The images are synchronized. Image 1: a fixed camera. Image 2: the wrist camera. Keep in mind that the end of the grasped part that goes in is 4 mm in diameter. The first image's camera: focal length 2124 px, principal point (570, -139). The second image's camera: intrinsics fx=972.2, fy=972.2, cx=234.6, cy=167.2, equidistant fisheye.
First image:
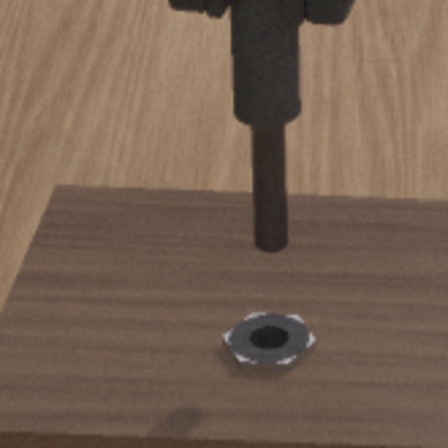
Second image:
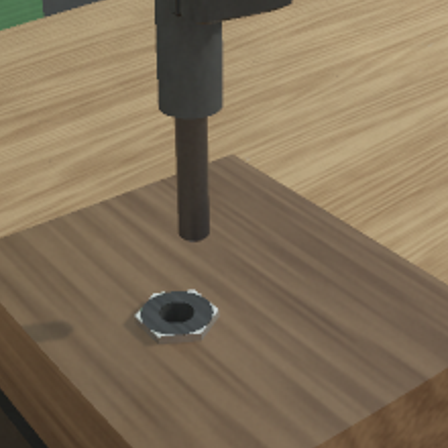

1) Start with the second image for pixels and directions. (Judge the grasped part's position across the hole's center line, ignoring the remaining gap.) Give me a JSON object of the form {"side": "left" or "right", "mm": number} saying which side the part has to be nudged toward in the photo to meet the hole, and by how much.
{"side": "left", "mm": 2.7}
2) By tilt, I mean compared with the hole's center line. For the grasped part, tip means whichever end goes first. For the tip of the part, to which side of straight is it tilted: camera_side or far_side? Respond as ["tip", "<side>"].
["tip", "camera_side"]
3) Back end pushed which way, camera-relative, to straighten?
Toward the camera.
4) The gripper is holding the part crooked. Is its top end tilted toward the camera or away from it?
away
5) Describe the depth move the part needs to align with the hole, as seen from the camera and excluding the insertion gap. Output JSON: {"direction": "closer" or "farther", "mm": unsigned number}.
{"direction": "closer", "mm": 1.8}
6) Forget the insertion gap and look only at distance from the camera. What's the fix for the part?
Move it toward the camera.
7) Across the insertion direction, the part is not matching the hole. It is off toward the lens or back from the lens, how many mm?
Back from the lens, 1.8 mm.
